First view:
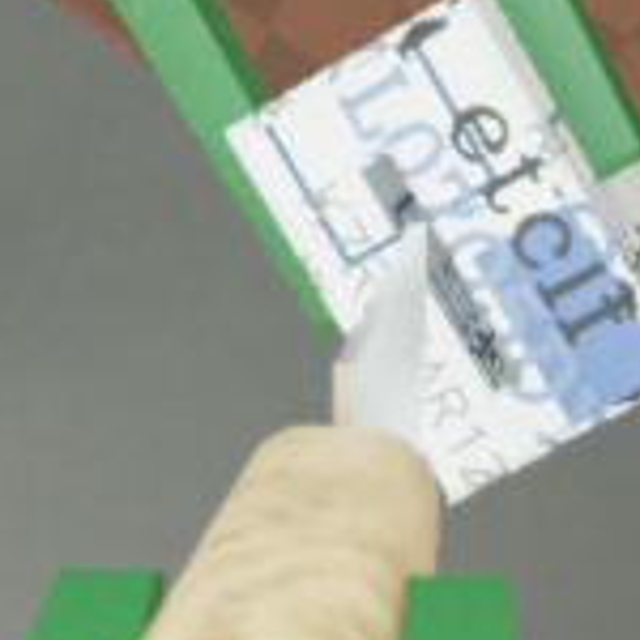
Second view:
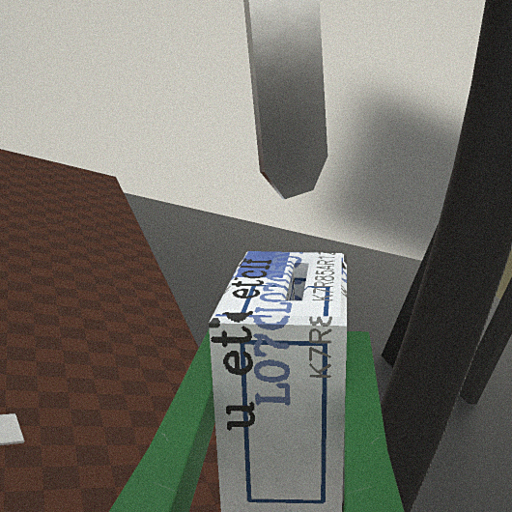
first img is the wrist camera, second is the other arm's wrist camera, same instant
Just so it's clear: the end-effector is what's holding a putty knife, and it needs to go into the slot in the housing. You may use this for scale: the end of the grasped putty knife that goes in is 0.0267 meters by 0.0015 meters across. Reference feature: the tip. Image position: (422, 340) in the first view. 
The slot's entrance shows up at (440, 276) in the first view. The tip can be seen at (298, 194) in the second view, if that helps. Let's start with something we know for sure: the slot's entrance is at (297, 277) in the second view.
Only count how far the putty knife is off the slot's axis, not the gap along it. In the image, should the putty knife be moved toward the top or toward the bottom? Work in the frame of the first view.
Top
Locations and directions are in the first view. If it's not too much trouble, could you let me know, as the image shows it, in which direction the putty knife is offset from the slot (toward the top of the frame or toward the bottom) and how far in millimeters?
Toward the bottom of the frame, 2.3 mm
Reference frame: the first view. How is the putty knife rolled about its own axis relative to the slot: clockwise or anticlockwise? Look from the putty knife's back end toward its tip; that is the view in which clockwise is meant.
clockwise
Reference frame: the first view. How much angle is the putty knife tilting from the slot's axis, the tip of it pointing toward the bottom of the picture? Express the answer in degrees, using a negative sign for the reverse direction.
1
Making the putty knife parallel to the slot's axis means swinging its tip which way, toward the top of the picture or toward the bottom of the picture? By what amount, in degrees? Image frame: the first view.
up, 1°
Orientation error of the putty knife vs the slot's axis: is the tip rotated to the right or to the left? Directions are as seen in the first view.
left
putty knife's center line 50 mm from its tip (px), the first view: (373, 459)
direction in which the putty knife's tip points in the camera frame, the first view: [0.08, -0.18, 0.98]
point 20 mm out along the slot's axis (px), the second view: (297, 204)
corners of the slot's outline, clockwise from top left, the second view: (294, 259), (309, 260), (302, 299), (284, 299)
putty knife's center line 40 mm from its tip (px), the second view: (286, 27)
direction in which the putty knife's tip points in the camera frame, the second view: [0.04, 0.94, 0.34]
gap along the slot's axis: 22.1 mm
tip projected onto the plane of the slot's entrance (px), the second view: (298, 274)
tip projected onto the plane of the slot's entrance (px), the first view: (451, 297)
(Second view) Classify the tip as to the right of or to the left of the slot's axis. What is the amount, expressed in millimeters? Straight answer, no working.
right, 0.3 mm
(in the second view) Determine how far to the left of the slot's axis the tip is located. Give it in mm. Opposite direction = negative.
-0.3
